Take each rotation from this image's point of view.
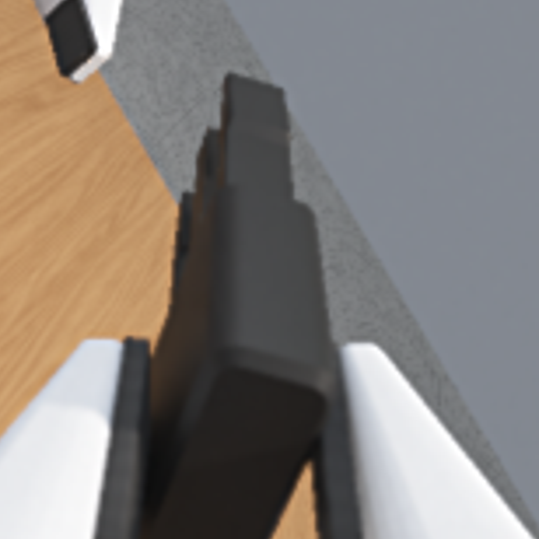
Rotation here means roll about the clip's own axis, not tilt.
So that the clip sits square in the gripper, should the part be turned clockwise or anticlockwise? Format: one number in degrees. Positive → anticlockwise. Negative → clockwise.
+18
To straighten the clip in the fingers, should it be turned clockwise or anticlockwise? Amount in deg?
18° anticlockwise
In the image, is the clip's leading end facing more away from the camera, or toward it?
away
